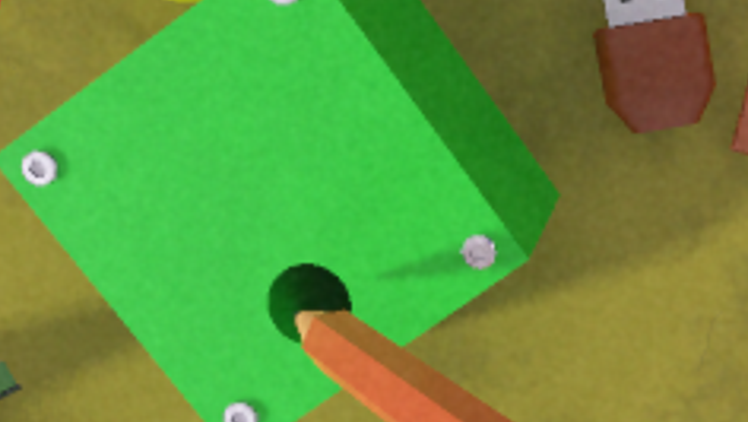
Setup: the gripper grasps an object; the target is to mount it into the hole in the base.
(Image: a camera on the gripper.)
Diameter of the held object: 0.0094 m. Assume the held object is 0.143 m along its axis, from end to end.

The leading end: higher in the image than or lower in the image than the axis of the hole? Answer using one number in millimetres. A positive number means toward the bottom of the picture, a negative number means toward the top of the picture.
-1
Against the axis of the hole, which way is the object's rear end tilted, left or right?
Right
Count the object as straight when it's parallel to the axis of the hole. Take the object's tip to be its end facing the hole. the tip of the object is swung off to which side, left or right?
left
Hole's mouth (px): [309, 304]
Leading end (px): [296, 313]
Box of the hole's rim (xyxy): [267, 263, 351, 345]
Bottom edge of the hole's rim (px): [312, 345]
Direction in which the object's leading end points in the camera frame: [-0.49, -0.25, 0.84]
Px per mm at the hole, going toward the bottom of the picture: 6.2
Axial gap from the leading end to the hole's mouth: 9 mm
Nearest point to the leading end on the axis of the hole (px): [295, 318]
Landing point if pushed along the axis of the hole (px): [309, 299]
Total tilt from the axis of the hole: 29°
